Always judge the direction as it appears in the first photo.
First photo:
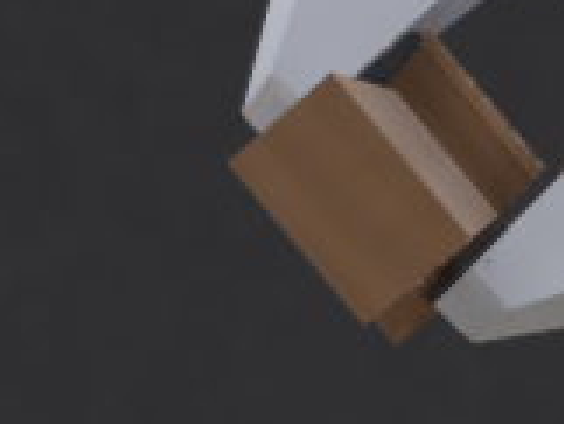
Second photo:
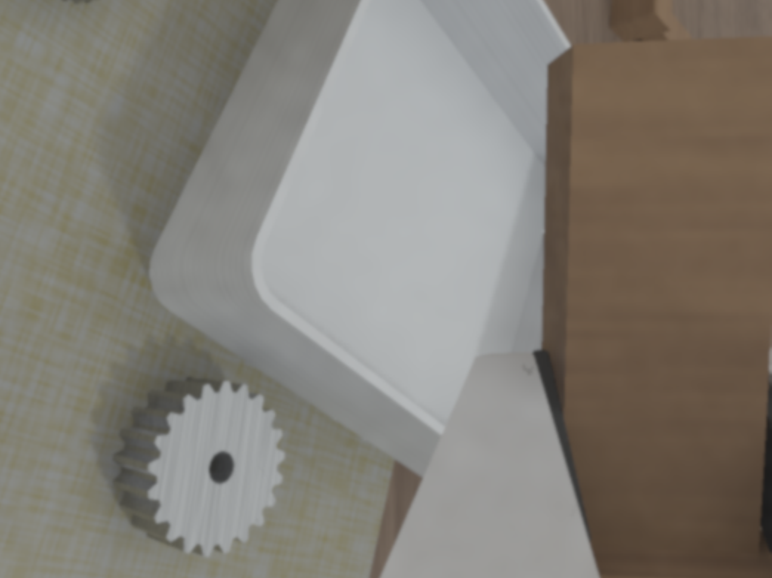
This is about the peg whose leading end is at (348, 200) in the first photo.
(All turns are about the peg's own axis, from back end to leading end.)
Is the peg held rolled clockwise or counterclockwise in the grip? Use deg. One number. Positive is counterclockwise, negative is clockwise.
-5.2
